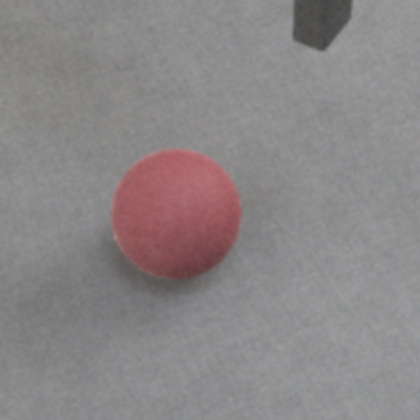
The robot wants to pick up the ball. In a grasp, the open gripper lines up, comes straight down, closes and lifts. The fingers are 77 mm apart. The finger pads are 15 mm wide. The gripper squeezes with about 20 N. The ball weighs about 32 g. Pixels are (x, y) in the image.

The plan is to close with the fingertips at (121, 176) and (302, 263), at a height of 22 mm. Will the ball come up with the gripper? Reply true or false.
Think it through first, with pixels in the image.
Way in: clear.
The fingers overlap it by 25 mm from their tips.
Width at the pads: 46 mm
Once gripped, the pads press on it head-on.
Weight: about 32 g
Center of mass: (176, 214), 5 mm horizontally from the middle of where it's gripped
The pads can hold that.
Answer: true
